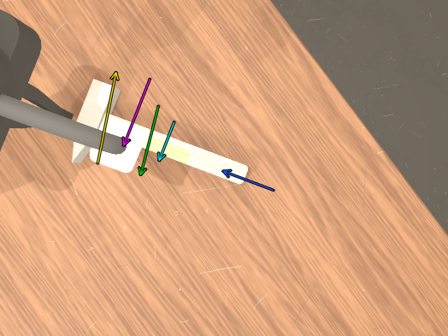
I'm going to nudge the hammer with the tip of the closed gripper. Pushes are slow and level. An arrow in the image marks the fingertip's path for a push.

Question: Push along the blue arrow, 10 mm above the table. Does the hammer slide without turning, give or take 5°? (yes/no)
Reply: yes
